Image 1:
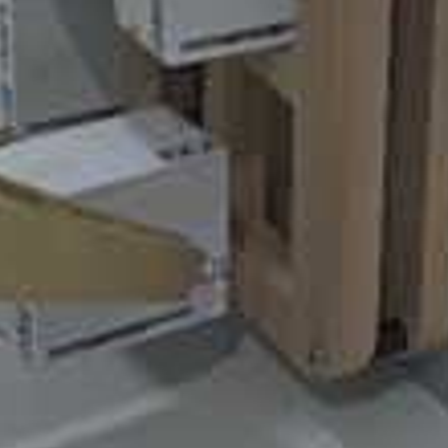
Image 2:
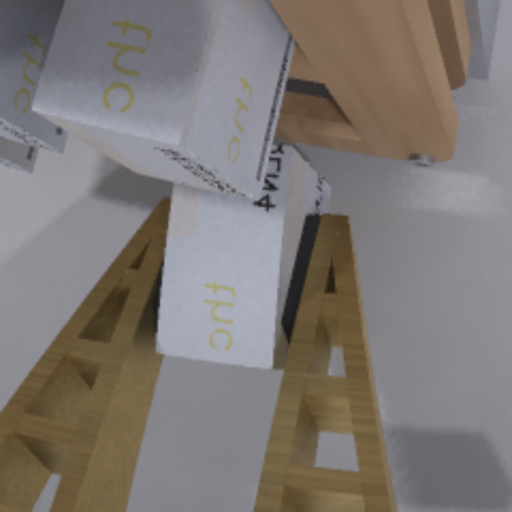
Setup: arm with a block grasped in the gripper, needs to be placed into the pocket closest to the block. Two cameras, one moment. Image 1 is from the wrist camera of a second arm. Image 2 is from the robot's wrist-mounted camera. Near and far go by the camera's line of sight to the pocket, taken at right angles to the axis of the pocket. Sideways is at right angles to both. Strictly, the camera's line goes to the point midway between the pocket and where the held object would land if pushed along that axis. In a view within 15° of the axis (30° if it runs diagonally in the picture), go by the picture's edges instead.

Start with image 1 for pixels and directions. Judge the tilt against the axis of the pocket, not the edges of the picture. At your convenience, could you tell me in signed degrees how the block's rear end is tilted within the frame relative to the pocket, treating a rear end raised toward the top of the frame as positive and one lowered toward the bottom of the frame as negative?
-3°
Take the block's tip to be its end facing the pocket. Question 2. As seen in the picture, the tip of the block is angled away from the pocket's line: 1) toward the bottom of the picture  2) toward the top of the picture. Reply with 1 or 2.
2
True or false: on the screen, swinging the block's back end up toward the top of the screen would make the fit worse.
False
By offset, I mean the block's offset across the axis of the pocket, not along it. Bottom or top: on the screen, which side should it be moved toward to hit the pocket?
top
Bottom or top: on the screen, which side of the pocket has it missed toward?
bottom
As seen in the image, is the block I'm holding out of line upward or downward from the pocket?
downward
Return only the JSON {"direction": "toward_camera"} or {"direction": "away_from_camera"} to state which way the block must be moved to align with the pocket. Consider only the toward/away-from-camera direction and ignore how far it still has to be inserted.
{"direction": "toward_camera"}
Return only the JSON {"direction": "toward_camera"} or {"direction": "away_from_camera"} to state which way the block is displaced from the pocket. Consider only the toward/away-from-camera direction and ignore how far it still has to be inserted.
{"direction": "away_from_camera"}
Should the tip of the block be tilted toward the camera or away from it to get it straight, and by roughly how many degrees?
Toward the camera, 5°
